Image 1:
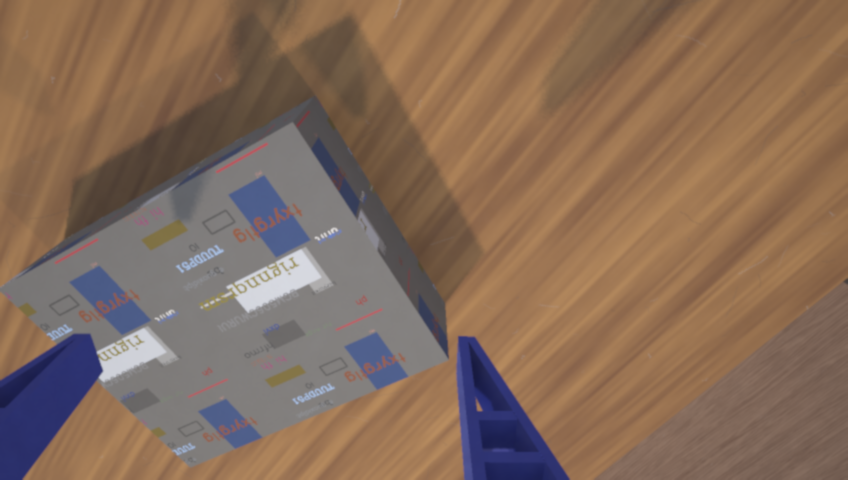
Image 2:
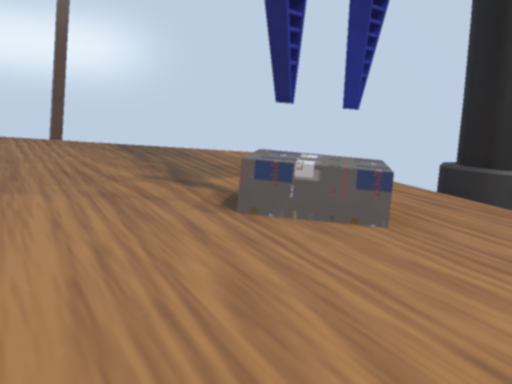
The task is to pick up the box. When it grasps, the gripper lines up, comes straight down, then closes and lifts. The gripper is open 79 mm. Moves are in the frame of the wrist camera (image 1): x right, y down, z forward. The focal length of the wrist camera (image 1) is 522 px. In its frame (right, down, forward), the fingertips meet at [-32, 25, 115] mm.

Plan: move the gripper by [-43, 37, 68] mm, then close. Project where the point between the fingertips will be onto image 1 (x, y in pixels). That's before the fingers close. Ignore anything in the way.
[207, 417]

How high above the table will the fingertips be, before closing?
17 mm

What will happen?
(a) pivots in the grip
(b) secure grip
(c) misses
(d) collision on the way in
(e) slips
e
